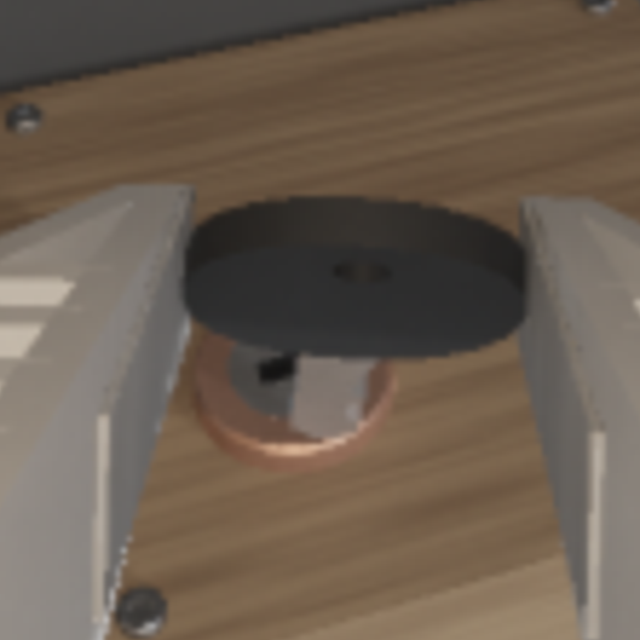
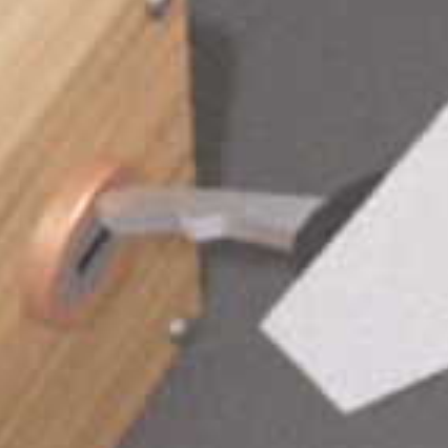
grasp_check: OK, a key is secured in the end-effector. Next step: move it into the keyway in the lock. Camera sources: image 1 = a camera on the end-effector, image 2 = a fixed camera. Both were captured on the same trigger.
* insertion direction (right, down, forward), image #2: [-0.88, -0.39, 0.28]
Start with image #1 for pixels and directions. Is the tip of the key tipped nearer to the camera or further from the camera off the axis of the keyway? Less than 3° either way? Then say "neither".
further
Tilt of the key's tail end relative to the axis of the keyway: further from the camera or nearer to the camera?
nearer
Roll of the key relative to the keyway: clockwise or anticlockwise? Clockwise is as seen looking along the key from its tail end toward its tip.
clockwise
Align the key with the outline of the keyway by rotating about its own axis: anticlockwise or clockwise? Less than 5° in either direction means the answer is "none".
anticlockwise
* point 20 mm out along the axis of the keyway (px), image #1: x=291, y=202
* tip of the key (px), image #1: x=324, y=424
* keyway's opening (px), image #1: x=293, y=364
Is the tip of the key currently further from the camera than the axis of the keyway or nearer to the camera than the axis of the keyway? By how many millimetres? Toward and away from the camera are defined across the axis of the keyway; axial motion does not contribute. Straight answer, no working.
nearer, 8.3 mm
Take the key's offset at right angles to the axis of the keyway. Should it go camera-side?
No.
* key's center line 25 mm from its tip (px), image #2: x=320, y=226
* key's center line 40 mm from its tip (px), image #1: x=358, y=268
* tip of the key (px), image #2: x=104, y=207
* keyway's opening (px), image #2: x=95, y=247
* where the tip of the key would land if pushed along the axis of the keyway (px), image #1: x=324, y=439
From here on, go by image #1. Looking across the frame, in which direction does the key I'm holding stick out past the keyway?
To the right.
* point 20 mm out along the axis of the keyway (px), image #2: x=270, y=329
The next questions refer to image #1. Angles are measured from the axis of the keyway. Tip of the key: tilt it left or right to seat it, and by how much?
Right by 3°
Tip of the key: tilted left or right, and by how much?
Left by 3°
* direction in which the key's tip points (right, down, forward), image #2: [-0.83, -0.05, 0.56]
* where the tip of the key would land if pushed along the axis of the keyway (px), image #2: x=88, y=200
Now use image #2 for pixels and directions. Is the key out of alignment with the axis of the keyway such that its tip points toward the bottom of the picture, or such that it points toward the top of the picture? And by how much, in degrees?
down, 15°
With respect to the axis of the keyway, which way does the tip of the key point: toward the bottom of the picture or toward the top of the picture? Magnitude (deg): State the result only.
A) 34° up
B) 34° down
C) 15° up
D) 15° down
D
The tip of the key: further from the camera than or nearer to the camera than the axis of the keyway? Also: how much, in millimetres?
nearer, 7.8 mm
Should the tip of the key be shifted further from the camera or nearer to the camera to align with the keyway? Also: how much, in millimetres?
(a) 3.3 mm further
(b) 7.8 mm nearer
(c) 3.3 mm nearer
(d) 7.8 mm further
d
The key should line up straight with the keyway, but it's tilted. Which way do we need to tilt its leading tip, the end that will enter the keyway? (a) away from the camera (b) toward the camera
b
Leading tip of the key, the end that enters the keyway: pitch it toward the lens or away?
Toward the lens
